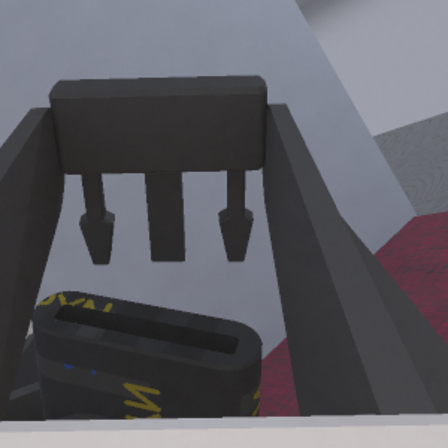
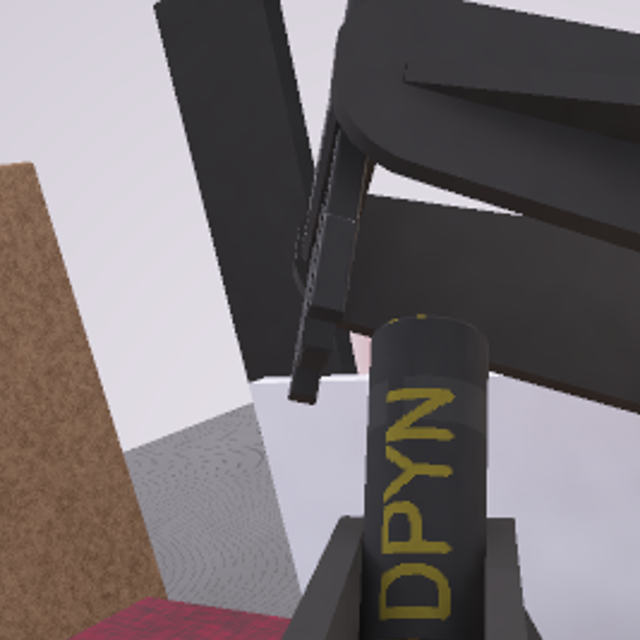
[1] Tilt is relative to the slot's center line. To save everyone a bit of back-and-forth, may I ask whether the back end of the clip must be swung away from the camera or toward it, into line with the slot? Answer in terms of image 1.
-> Away

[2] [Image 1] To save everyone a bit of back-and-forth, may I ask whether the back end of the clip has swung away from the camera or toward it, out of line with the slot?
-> Toward

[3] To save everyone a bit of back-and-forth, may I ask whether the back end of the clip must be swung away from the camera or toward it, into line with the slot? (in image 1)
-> Away

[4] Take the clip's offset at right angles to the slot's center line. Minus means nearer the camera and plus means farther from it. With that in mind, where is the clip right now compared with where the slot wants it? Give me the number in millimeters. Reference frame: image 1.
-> +16 mm

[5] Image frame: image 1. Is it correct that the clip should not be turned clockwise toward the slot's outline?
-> No

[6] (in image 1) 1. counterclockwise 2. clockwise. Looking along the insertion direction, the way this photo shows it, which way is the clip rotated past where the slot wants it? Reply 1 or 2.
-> 1

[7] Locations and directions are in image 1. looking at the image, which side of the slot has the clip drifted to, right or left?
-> right

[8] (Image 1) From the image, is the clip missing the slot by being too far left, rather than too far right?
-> No

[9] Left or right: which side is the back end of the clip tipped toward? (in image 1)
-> Left

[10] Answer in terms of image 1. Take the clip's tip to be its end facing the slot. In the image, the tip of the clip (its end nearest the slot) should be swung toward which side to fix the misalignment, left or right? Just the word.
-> left
